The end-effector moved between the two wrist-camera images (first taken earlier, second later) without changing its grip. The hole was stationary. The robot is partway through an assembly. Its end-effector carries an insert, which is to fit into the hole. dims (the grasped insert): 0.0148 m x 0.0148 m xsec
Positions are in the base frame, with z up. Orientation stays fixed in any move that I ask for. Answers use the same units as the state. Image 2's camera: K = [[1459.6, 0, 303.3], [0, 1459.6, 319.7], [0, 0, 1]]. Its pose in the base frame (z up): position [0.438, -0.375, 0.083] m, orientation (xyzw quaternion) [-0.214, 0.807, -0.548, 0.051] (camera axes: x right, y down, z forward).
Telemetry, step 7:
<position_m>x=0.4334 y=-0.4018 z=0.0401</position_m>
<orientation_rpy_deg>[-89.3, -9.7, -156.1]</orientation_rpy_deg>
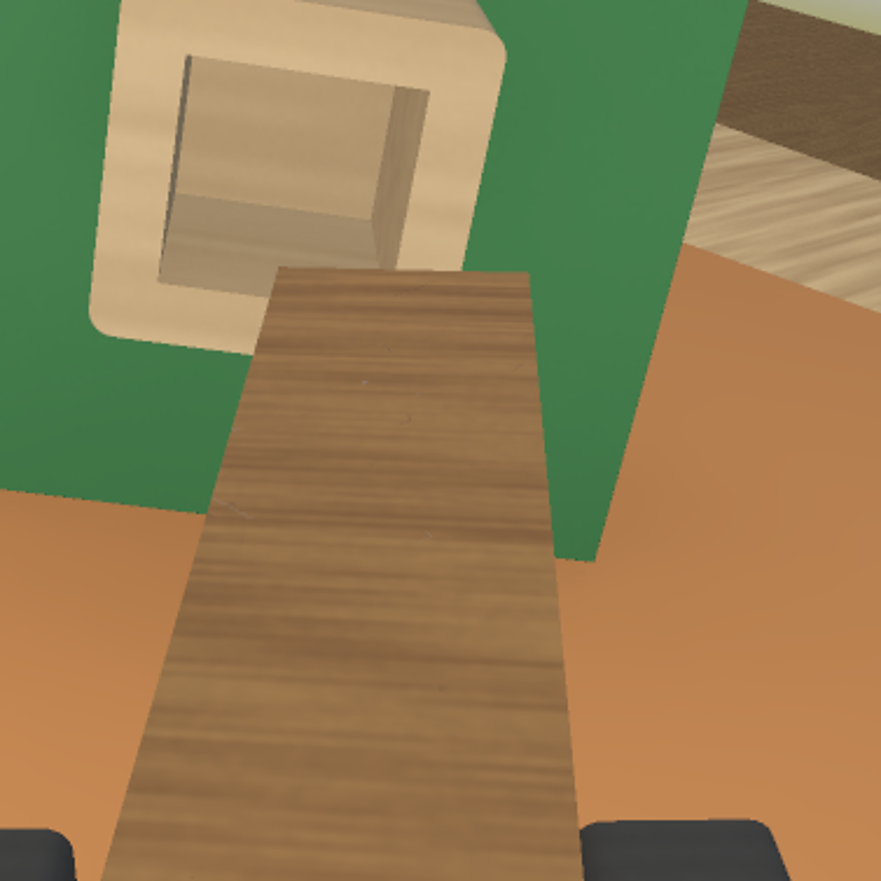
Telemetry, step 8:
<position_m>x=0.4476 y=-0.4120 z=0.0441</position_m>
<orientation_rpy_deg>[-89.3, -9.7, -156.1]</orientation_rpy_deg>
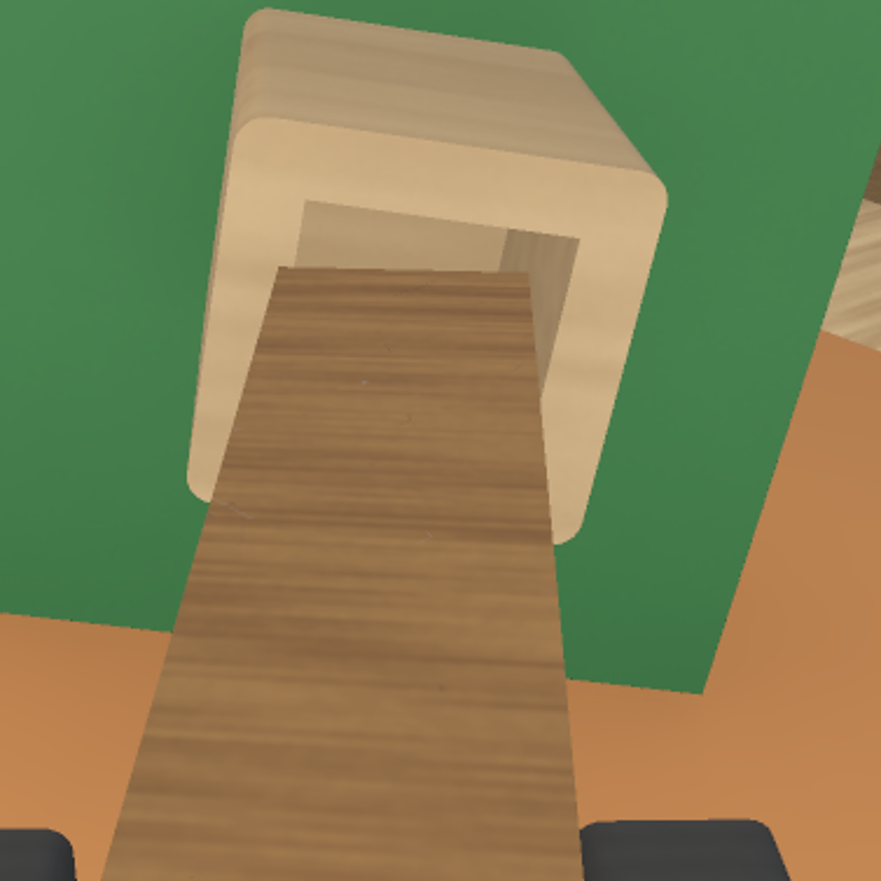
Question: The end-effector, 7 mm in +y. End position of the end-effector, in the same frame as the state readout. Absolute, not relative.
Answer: x=0.4476 y=-0.4050 z=0.0441
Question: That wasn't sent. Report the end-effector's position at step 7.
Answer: x=0.4334 y=-0.4018 z=0.0401
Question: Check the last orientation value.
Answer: [-89.3, -9.7, -156.1]
